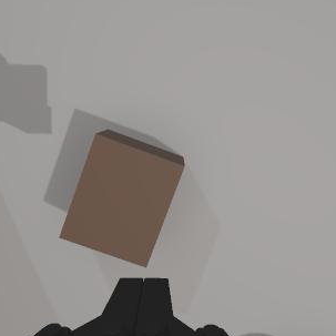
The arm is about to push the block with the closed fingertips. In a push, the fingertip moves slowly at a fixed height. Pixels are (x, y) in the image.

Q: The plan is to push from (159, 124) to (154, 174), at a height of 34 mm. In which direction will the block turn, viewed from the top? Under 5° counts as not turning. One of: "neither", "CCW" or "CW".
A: CW

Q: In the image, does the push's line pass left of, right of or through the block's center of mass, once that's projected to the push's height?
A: Right of it

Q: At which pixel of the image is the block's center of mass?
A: (125, 194)

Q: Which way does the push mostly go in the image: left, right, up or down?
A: down
